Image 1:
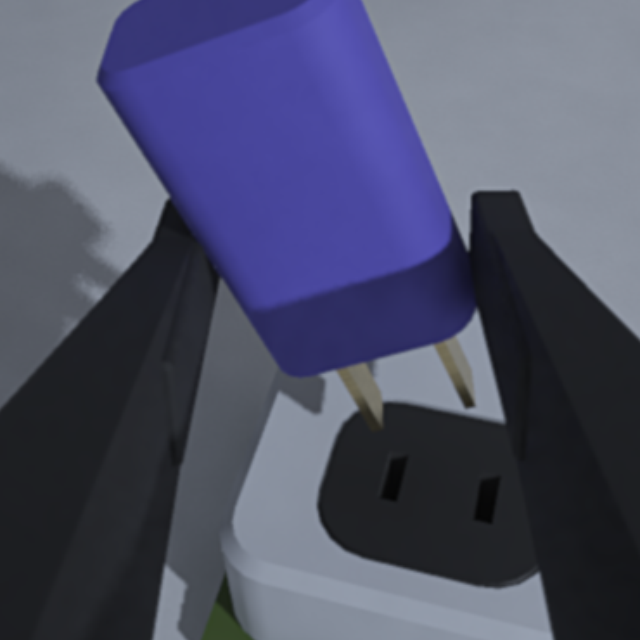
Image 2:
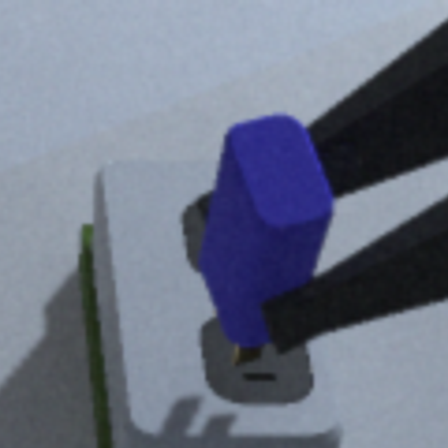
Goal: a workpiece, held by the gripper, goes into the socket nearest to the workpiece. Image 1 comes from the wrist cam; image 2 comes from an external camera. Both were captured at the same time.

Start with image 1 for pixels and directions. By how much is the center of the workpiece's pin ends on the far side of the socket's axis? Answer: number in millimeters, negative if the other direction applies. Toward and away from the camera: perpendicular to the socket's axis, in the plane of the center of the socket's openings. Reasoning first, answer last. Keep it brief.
Image 1: tip at [423, 402], socket at [439, 486]
Image 2: tip at [236, 335], socket at [256, 358]
Let g be the gap along the axis, d the offset away from image 1's camera, and s the offset to the right in image 1
s ≈ -3.1 mm
In image 1 it looks 10.4 mm out along the axis: 0.51 g + 0.86 d + 0.02 s = 10.4
In image 2 it looks 4.3 mm out along the axis: 0.77 g - 0.21 d + 0.6 s = 4.3
Solving: g = 9.7 mm, d = 6.4 mm
Answer: 6.4
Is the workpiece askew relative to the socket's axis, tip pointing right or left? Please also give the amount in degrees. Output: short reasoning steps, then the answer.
Tip at [423, 402]
50 mm back along its center line: [268, 108]
If it were straight, that would be at [443, 107]
The difference has a component of 177.8 px left
At about 9.89 px/mm, that's 177.8 / 9.89 = 18.0 mm
Its back end leans asin(18.0 / 50) = 21° that way, so its tip points right
Answer: 21° right
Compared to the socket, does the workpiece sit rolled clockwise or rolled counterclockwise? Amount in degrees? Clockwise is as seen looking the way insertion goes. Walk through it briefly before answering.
Across its tip, its midline runs from [372, 415] to [474, 389]
Matched to the socket, that would run from [374, 403] to [474, 401]
So it's rolled about 16° counterclockwise
Answer: 16° counterclockwise
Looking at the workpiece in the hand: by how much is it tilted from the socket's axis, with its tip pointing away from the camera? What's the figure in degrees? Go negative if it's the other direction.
-2
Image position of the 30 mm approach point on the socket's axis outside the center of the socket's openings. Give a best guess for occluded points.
[453, 348]
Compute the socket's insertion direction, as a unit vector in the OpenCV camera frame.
[0.02, 0.70, 0.71]
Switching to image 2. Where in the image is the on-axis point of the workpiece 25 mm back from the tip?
[252, 276]
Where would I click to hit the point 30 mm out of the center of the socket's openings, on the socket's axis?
[270, 250]
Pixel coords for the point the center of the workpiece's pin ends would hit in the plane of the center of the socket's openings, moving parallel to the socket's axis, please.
[232, 369]
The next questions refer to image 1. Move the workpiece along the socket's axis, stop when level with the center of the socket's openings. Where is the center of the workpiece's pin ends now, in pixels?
[420, 443]
